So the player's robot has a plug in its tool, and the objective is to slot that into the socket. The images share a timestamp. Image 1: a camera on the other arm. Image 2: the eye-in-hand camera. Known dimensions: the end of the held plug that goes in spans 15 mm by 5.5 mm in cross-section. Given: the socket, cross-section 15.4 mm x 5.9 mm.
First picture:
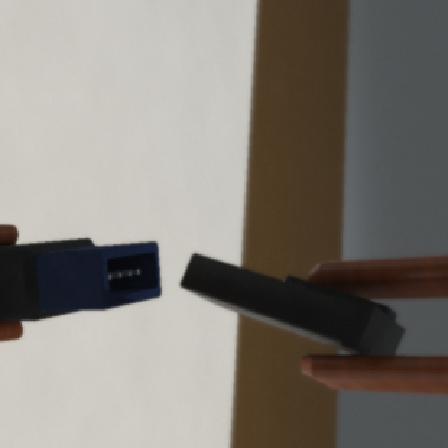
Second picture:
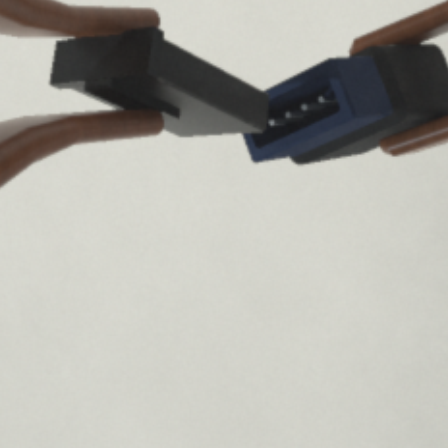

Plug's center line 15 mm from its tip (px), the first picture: x=299, y=311
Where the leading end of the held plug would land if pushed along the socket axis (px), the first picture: x=148, y=282
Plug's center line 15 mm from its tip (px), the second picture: x=157, y=84
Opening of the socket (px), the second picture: x=290, y=112
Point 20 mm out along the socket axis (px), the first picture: x=261, y=267
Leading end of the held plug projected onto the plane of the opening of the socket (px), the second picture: x=261, y=112
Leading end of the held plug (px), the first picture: x=205, y=279
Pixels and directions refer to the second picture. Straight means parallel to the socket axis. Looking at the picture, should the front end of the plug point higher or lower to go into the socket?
higher
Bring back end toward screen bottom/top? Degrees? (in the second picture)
Toward screen bottom, 20°
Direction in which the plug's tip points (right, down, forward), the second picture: [0.66, 0.30, 0.69]
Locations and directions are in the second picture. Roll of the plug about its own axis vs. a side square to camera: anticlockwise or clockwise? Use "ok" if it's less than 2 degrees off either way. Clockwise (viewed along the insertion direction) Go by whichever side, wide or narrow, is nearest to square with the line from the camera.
Anticlockwise
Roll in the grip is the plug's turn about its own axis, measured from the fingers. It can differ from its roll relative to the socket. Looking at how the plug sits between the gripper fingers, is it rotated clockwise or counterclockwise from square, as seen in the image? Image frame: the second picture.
Counterclockwise
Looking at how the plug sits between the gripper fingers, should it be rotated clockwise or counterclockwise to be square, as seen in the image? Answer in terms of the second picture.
Clockwise
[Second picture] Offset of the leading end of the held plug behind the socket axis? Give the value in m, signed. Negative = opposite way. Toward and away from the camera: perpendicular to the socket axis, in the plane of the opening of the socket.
0.0049
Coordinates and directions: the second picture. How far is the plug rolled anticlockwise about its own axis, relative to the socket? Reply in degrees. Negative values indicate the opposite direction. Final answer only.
-18
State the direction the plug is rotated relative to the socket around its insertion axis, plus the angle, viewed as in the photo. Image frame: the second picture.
clockwise, 18°
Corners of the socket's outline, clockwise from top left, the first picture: x=106, y=258, x=155, y=251, x=157, y=287, x=109, y=298
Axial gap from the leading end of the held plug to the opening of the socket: 0.0096 m
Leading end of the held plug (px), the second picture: x=224, y=116
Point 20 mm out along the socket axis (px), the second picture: x=209, y=121
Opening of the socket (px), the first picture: x=133, y=274
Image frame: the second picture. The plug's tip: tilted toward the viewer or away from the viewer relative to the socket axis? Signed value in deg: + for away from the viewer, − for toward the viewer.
0
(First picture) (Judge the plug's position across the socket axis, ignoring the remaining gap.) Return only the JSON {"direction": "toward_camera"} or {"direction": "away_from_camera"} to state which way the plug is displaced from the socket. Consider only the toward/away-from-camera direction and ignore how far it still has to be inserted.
{"direction": "away_from_camera"}
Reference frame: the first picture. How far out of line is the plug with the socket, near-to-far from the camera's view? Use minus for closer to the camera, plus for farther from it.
+4.7 mm
